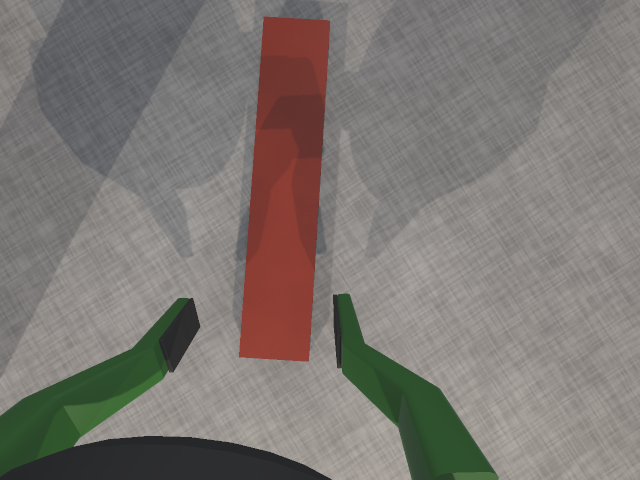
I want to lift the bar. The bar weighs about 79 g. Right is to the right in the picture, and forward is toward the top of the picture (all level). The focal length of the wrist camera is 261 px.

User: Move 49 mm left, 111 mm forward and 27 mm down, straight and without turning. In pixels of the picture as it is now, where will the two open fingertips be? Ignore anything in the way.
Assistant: (140, 114) and (249, 111)

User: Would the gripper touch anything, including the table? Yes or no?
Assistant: Yes
